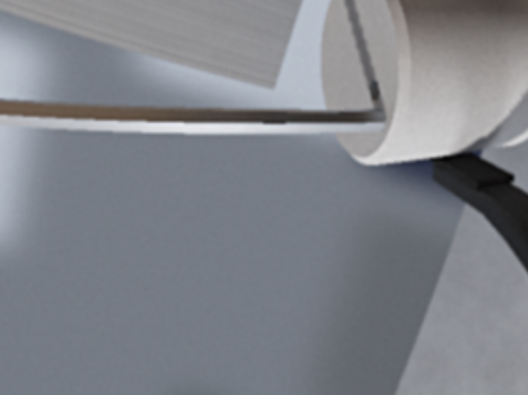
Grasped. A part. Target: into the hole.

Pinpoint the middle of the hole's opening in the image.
(374, 91)
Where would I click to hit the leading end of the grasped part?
(381, 120)
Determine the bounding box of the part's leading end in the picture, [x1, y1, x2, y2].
[376, 109, 386, 130]
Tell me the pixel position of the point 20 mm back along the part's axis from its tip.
(241, 120)
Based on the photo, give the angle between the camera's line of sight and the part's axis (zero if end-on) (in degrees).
63.5
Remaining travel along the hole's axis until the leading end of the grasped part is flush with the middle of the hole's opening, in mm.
0 mm
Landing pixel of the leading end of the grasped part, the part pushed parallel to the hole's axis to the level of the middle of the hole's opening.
(382, 119)
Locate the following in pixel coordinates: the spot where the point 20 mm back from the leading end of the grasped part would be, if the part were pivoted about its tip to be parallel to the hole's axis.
(242, 129)
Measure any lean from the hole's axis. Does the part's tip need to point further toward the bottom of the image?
No
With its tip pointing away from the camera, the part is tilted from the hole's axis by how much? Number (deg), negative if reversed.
-0.5
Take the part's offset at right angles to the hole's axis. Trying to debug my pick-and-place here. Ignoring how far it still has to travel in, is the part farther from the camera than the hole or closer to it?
Closer
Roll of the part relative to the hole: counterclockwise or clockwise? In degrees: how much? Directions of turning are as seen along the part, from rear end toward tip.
Hard to tell from this view: somewhere between 6.0 degrees clockwise and 33.0 degrees counterclockwise. I'd look again from closer, or from another side.
